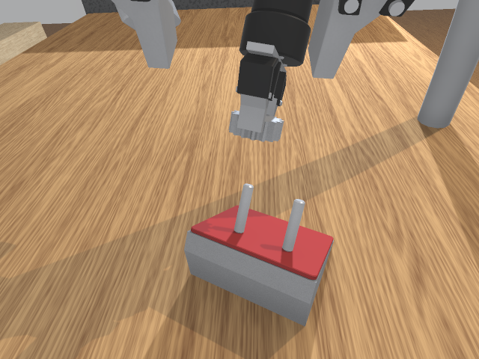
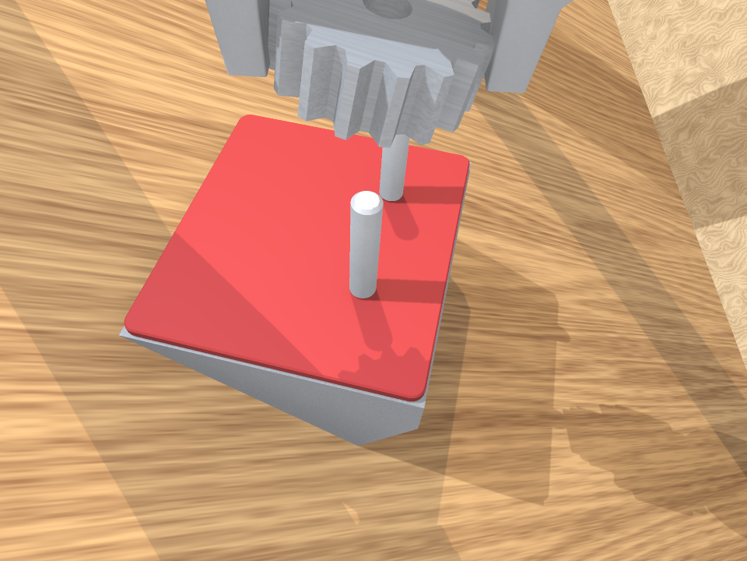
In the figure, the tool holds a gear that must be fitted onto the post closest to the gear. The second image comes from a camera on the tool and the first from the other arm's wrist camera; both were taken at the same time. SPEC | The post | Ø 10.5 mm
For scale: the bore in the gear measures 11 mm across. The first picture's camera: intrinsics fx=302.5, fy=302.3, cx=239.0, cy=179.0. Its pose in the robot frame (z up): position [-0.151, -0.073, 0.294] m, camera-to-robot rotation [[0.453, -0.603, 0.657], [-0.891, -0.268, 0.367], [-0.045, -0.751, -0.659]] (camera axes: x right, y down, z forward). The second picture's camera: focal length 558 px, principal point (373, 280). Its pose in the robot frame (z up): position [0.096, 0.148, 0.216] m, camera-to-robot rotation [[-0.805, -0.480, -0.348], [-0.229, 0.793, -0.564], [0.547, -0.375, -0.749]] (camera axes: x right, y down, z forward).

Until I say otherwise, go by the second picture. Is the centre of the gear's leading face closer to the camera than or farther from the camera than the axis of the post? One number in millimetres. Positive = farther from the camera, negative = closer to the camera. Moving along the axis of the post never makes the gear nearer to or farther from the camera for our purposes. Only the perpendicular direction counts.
-5.2

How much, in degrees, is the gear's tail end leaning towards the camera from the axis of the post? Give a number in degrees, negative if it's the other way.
0

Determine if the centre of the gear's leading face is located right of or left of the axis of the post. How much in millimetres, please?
Left, 0.3 mm

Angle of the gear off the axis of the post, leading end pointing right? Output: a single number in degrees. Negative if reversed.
-8

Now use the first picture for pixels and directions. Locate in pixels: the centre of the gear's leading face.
(254, 134)

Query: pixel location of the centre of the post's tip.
(248, 184)

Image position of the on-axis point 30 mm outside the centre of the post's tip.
(255, 155)

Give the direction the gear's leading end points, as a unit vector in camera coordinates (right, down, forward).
[-0.16, 0.92, 0.35]

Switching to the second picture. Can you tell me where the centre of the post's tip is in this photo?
(367, 200)

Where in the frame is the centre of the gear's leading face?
(372, 74)

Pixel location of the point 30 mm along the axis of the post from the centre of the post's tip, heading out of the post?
(370, 125)

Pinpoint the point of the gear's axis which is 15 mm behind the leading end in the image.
(385, 16)

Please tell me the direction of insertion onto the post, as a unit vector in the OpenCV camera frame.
[-0.04, 0.57, 0.82]

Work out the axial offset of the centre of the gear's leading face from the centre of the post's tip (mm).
49.6 mm

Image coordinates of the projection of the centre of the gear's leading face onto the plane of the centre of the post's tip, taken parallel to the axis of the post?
(365, 212)

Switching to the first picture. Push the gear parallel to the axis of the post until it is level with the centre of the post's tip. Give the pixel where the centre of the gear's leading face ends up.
(243, 183)
